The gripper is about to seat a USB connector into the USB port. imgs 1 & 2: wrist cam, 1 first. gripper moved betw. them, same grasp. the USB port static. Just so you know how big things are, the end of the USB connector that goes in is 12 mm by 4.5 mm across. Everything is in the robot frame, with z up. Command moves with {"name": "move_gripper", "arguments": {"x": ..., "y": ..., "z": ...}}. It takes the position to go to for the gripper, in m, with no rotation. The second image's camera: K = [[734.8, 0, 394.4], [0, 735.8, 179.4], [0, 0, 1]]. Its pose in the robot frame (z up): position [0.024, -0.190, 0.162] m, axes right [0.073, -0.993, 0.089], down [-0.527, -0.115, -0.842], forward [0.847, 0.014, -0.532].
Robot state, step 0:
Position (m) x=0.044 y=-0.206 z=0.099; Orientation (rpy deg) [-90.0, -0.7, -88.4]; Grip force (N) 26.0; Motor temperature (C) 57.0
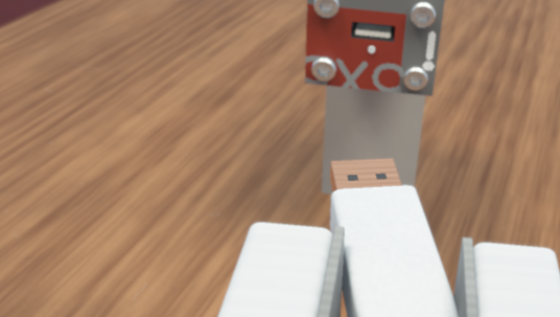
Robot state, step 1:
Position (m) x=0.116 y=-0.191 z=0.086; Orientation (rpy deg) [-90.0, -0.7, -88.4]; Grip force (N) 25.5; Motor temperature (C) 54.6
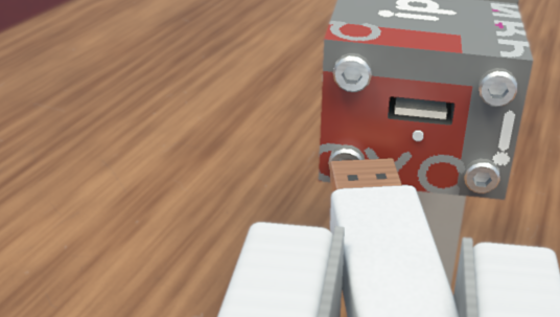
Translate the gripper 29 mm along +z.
{"name": "move_gripper", "arguments": {"x": 0.116, "y": -0.191, "z": 0.115}}
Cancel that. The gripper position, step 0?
x=0.044 y=-0.206 z=0.099
